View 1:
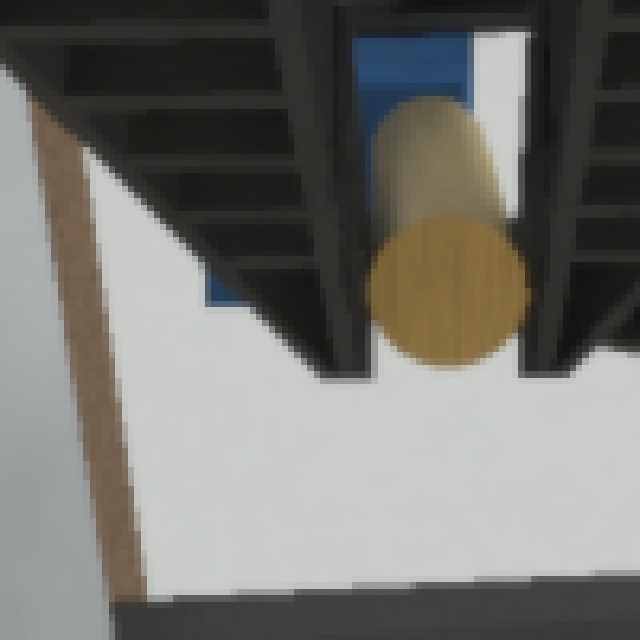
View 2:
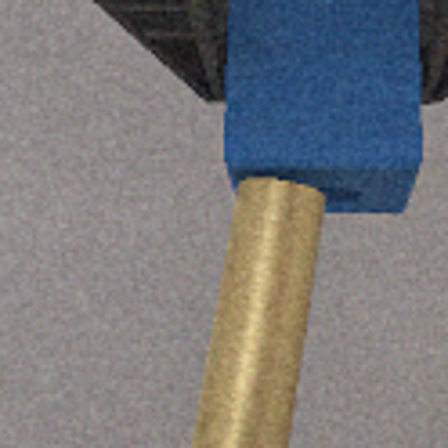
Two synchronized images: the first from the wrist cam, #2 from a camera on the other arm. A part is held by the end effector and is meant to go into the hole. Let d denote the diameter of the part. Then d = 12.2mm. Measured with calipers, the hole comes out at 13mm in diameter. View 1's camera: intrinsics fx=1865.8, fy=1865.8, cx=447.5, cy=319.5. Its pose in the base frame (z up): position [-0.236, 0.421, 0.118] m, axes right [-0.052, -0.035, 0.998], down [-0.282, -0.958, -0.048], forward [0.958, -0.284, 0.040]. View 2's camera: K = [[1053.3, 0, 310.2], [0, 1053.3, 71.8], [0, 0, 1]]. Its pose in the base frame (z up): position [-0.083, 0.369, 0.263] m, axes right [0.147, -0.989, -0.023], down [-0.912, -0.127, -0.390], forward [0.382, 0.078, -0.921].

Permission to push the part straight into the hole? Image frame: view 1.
No. Tilt the part's rear end 8° farther from the camera, pivoting on its tip. Move the part 0.0135 m left and 0.0069 m farther from the camera. Then push it straight in.
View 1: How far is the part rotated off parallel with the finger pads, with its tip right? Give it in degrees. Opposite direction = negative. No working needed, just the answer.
-2
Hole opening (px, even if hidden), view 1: [298, 194]
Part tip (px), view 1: [430, 154]
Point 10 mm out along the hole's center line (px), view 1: [292, 228]
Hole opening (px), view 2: [320, 199]
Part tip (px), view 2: [282, 192]
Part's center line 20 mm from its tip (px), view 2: [257, 340]
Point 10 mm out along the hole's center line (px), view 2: [320, 265]
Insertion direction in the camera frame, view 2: [0.01, -0.94, 0.34]
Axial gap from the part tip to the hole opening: 0.0025 m
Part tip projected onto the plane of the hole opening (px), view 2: [282, 174]
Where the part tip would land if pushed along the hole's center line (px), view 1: [430, 146]
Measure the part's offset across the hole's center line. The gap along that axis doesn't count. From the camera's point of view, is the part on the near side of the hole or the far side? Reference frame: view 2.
The near side.
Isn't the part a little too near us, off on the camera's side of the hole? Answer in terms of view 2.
Yes
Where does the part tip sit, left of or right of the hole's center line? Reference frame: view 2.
Left
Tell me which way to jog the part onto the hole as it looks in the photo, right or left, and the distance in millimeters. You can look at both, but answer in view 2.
Right, 5.5 millimeters
